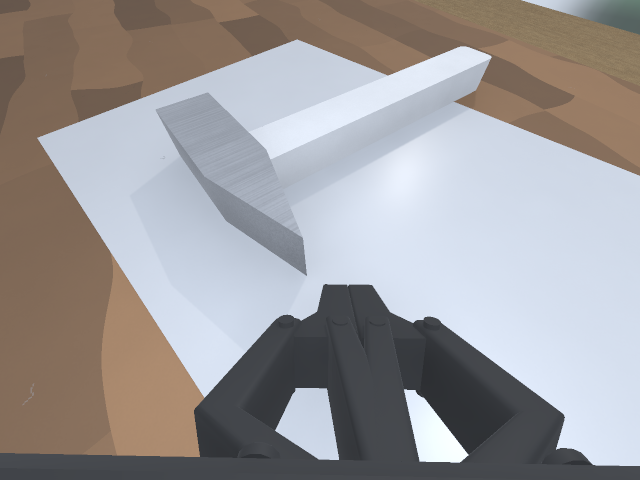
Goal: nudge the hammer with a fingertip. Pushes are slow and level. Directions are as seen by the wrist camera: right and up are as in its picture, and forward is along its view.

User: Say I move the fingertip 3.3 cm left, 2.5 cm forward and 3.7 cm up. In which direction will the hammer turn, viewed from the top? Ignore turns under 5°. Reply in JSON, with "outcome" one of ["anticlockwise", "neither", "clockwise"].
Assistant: {"outcome": "clockwise"}

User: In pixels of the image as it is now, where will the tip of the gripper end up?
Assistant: (275, 218)

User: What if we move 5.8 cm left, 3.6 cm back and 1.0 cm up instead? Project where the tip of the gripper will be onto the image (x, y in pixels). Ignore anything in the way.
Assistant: (142, 299)

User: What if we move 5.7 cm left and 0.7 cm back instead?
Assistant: (200, 307)

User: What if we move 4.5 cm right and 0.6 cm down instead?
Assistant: (458, 317)

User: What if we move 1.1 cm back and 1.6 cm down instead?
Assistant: (350, 354)
